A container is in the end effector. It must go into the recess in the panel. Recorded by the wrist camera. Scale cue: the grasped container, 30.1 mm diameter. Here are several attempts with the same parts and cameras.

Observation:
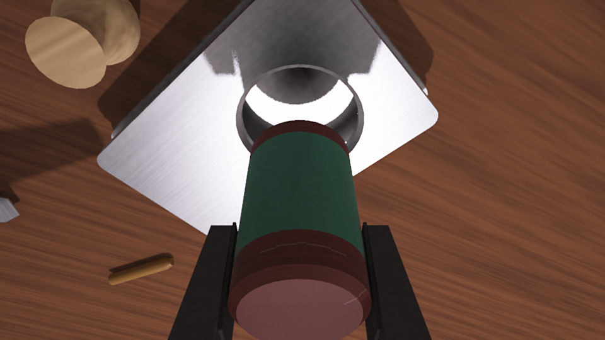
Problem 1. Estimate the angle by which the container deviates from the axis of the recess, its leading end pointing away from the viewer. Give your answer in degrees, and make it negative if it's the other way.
0
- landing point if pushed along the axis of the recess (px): x=299, y=135
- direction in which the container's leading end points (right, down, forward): [0.00, -0.65, 0.76]

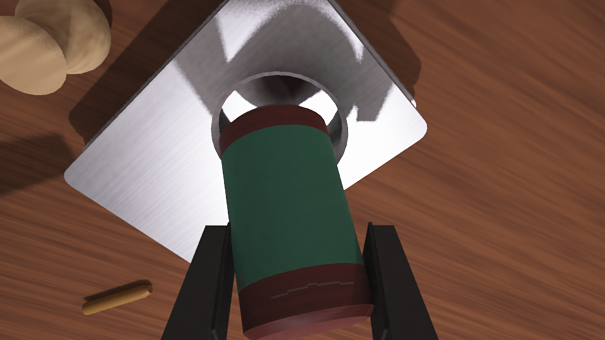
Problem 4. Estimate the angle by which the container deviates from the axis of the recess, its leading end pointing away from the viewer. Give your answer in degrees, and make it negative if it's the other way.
-26
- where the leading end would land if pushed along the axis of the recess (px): x=273, y=120
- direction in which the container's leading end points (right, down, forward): [-0.19, -0.88, 0.44]

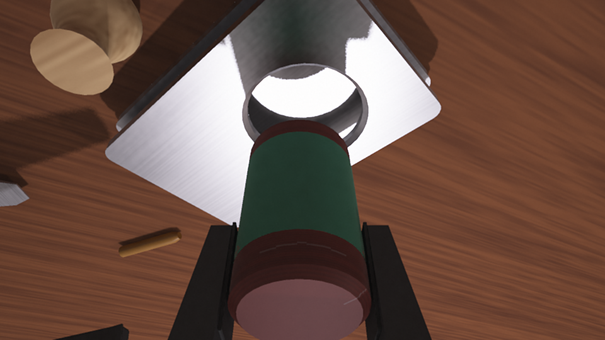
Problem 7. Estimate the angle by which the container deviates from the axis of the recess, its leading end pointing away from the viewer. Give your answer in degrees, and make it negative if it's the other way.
8
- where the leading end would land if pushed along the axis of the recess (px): x=298, y=123
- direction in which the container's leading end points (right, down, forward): [0.00, -0.65, 0.76]

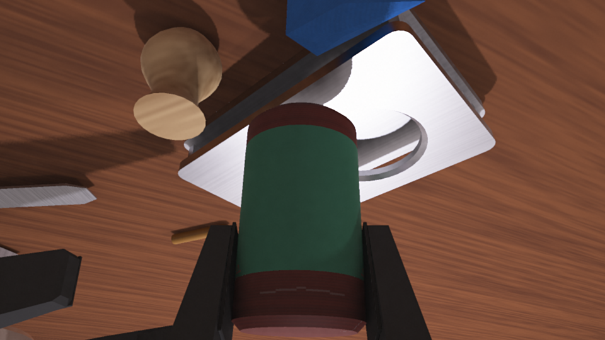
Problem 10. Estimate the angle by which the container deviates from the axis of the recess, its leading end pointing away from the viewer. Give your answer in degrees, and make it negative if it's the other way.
-8
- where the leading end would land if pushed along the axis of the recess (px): x=301, y=96
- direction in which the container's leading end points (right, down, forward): [0.02, -0.90, 0.44]

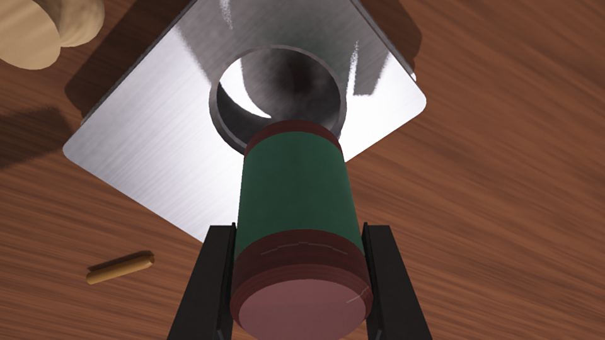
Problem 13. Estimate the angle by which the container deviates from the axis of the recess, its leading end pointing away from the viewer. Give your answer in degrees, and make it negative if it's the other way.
0
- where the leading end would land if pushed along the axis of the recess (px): x=293, y=143
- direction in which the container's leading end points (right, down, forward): [-0.05, -0.65, 0.76]

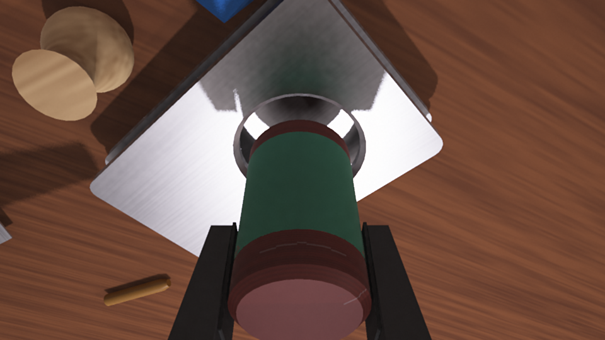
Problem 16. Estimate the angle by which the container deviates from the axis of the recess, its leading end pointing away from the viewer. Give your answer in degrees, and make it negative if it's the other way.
0
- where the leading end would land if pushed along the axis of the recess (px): x=299, y=152
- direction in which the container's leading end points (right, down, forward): [0.00, -0.65, 0.76]
